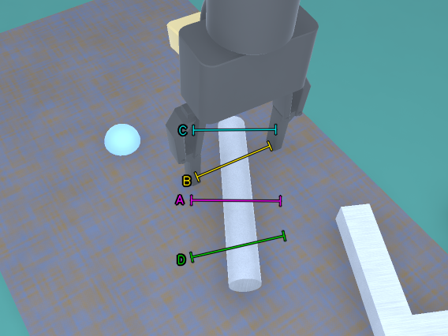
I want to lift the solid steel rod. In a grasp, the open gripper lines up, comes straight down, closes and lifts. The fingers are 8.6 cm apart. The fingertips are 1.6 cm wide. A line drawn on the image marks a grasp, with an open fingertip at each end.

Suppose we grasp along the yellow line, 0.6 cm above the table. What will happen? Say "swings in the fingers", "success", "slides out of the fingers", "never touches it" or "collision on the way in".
swings in the fingers
